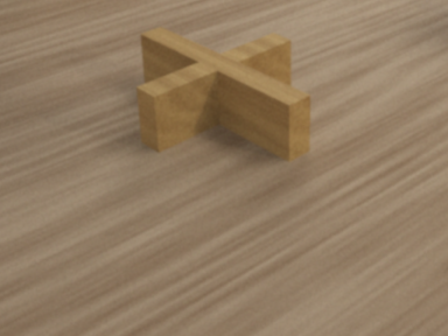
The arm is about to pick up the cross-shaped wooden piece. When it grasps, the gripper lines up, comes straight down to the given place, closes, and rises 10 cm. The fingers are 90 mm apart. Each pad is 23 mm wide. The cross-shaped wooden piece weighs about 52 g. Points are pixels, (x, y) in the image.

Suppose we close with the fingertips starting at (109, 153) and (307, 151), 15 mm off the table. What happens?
The fingers miss it, and close on air.
